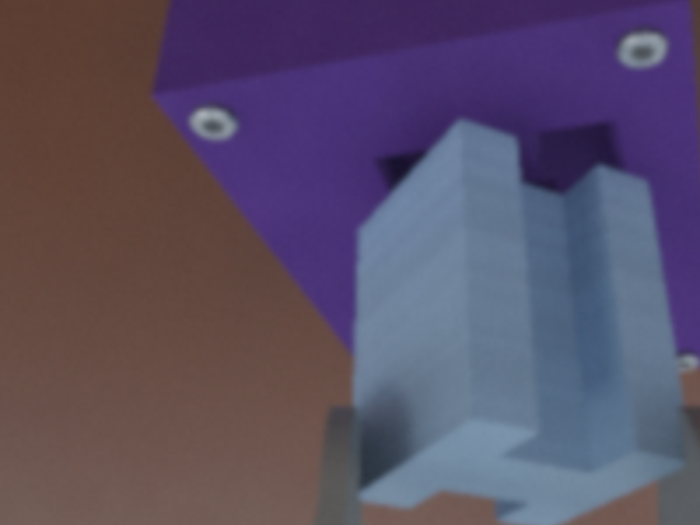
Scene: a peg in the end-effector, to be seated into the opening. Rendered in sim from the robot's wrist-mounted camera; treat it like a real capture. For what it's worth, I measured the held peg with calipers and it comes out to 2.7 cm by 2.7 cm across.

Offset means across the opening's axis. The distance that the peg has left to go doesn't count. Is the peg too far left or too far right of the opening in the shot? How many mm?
Left, 2.2 mm
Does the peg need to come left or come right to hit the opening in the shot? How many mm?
Right, 2.2 mm
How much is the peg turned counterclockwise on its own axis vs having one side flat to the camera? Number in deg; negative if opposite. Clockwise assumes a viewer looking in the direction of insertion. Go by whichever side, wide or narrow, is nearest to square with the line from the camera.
-34
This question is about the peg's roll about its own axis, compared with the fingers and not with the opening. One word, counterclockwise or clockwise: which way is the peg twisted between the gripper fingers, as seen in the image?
clockwise
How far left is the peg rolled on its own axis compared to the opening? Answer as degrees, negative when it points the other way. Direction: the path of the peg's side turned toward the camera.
-43
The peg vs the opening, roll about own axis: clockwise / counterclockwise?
Clockwise
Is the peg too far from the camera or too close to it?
Too close to the camera, by 6.5 mm.
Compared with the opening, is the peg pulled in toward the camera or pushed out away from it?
Pulled in
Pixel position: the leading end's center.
(498, 206)
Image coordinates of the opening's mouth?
(514, 205)
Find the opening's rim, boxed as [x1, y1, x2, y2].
[389, 132, 629, 265]
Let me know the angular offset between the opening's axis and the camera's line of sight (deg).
57
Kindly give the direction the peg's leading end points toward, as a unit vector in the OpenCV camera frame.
[-0.01, -0.82, 0.57]
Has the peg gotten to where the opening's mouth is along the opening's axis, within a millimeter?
No
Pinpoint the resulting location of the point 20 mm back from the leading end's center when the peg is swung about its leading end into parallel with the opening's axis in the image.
(505, 349)
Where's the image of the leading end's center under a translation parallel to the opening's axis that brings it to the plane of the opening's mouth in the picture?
(497, 179)
